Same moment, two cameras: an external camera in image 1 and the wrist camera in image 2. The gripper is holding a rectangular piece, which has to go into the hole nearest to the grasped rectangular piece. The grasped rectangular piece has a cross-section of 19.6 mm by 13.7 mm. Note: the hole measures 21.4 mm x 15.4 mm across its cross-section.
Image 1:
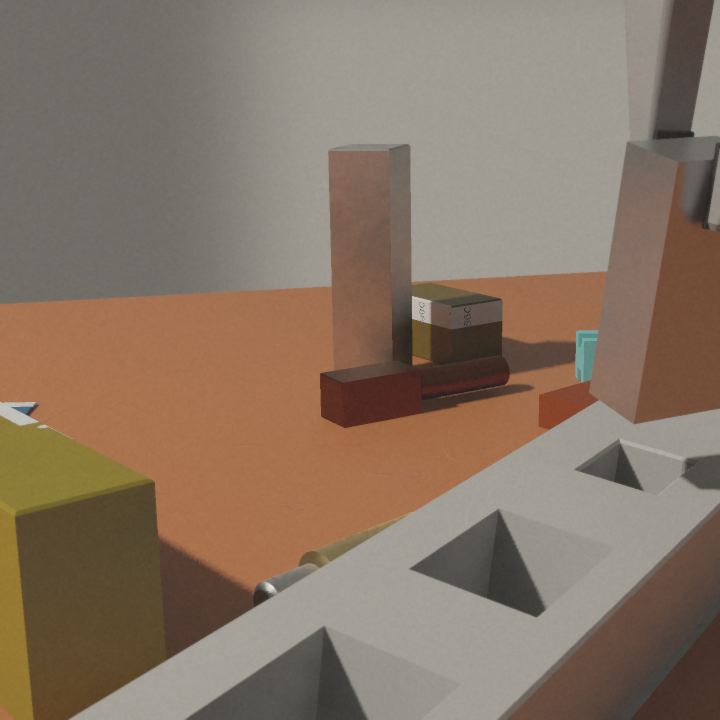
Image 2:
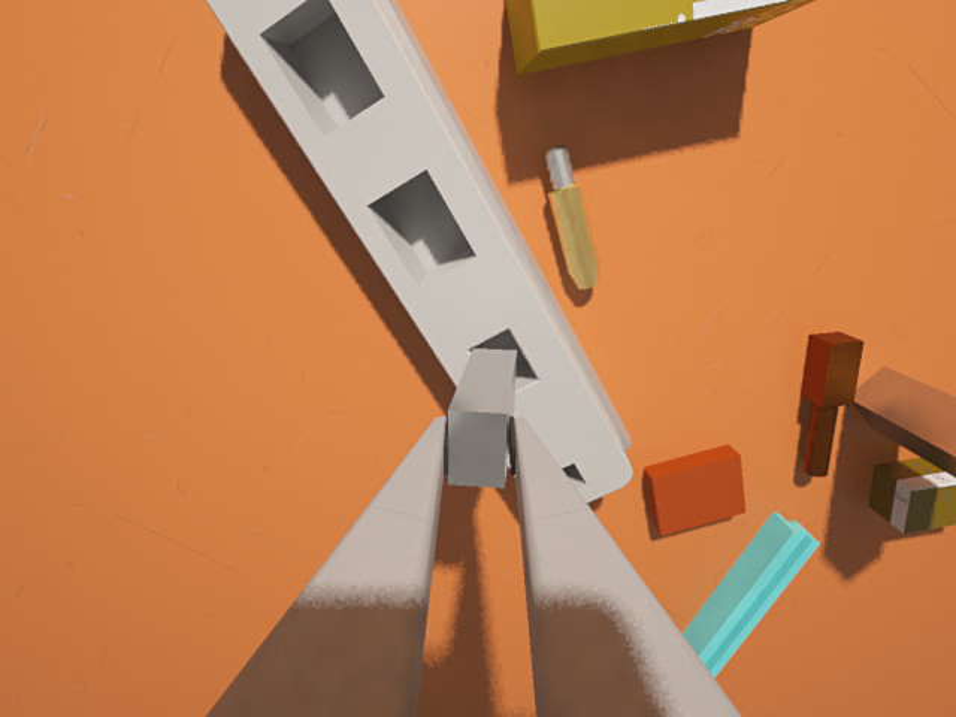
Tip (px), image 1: (653, 400)
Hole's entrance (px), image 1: (637, 465)
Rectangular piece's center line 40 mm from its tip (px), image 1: (690, 191)
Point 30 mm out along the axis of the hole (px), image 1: (662, 315)
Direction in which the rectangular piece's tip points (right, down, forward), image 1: [-0.06, 0.91, 0.41]
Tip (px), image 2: (494, 379)
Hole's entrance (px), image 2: (503, 365)
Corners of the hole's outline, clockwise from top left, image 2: (468, 350), (508, 329), (538, 380), (499, 400)
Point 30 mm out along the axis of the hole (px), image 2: (505, 406)
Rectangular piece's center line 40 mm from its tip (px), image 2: (480, 435)
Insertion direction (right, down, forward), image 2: [0.01, -0.39, 0.92]
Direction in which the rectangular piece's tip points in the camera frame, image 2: [0.09, -0.32, 0.94]
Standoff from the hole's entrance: 15 mm
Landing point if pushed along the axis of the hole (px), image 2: (494, 361)
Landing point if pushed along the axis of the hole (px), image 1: (641, 473)
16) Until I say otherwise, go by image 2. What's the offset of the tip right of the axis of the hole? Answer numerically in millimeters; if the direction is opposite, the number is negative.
-3
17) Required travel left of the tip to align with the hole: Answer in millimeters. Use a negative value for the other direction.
-3
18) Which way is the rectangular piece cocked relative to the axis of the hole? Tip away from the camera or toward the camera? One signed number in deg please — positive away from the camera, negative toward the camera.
4.3
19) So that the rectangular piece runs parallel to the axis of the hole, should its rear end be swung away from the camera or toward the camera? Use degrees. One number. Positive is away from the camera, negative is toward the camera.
4.3
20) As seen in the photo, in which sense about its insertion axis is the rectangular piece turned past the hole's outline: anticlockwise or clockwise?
clockwise
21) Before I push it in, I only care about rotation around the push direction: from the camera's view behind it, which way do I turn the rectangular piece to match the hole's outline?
Counterclockwise
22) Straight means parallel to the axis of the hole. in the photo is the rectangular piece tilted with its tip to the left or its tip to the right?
right
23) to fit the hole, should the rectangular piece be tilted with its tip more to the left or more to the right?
left
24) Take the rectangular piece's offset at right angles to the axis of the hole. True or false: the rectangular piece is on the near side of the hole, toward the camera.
True
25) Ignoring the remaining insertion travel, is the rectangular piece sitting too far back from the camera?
No.
